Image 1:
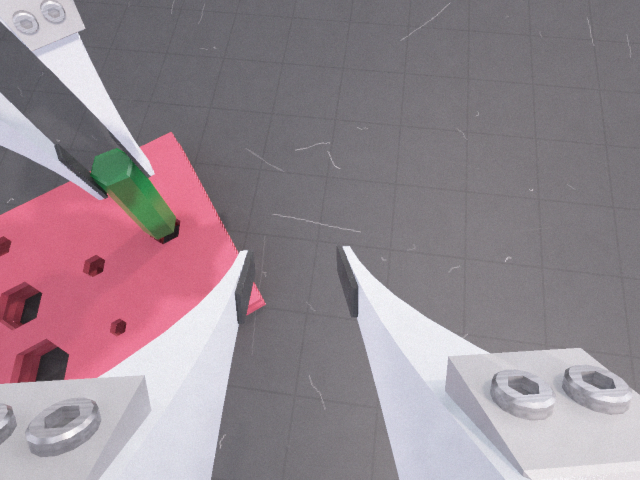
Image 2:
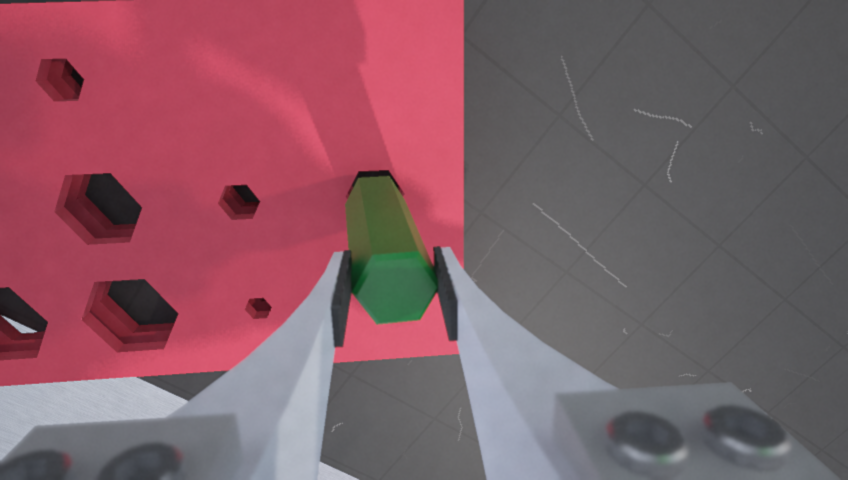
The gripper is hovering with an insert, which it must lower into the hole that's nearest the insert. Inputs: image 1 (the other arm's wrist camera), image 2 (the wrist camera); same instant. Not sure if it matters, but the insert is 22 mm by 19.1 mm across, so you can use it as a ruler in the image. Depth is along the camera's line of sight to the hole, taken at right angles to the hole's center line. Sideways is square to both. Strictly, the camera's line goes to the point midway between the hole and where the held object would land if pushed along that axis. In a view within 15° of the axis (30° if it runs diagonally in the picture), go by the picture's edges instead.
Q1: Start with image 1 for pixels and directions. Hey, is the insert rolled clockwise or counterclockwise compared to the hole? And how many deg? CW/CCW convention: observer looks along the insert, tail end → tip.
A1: 1° clockwise
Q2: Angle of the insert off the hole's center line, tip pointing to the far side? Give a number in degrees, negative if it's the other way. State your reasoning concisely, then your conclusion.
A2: Tip at [160, 224]
50 mm back along its center line: [129, 186]
If it were straight, that would be at [121, 191]
The difference has a component of 2.1 px to the near side
At about 1.6 px/mm, that's 2.1 / 1.6 = 1.3 mm
Its tail end leans asin(1.3 / 50) = 1° that way, so its tip points to the far side
Answer: +1
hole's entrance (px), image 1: [165, 228]
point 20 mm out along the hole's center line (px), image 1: [152, 217]
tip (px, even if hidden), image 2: [375, 201]
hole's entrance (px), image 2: [375, 195]
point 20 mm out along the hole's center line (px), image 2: [374, 213]
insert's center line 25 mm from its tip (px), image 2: [381, 224]
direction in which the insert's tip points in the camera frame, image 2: [-0.17, -0.37, 0.91]
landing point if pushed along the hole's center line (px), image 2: [375, 195]
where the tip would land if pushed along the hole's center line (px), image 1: [165, 228]
